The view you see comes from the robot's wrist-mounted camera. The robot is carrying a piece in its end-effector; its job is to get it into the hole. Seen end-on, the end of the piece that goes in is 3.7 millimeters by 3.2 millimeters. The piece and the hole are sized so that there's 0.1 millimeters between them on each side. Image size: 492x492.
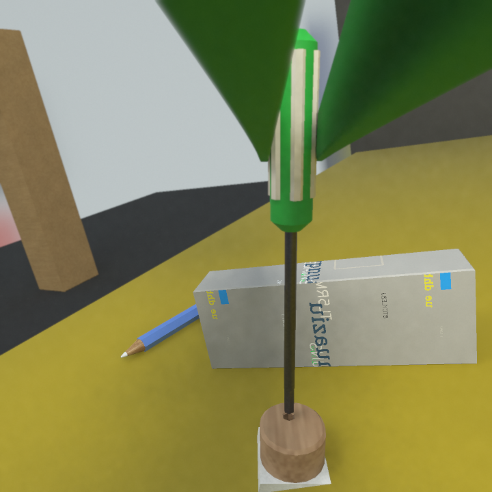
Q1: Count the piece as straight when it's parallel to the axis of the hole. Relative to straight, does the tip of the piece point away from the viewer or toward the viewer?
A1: away

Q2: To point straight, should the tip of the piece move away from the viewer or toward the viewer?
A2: toward
